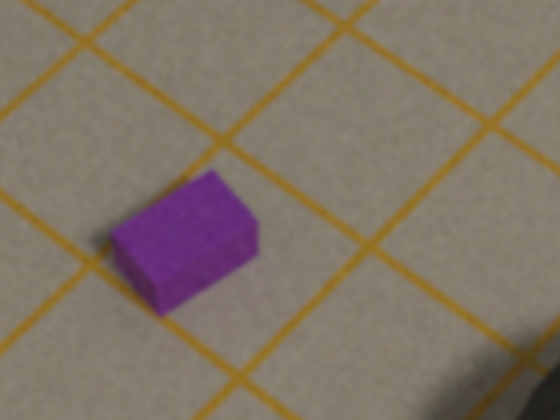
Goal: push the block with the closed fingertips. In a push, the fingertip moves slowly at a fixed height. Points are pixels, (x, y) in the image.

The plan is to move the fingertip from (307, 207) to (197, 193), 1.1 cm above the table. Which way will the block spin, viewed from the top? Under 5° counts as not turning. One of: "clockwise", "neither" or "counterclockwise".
counterclockwise
